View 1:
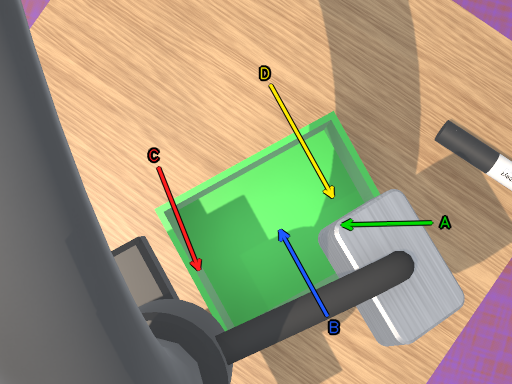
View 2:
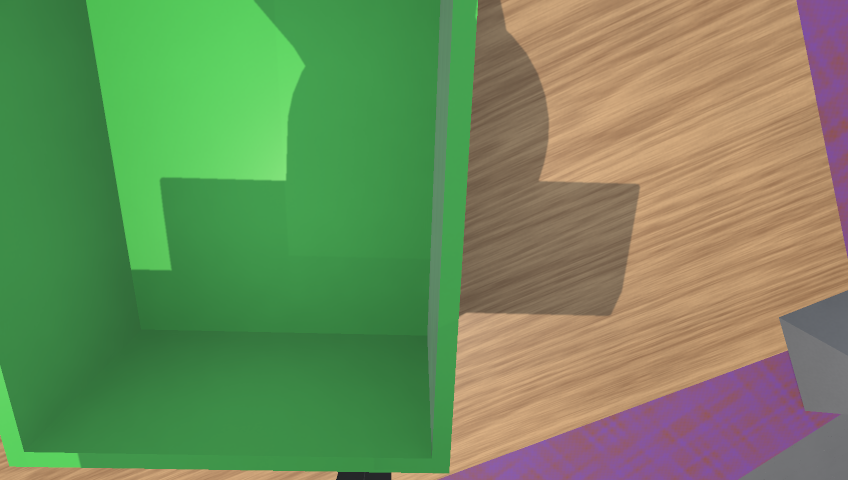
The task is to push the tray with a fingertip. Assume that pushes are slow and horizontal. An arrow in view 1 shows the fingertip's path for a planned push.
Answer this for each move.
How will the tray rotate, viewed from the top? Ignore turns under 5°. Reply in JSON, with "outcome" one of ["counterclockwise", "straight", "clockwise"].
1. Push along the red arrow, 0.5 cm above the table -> {"outcome": "counterclockwise"}
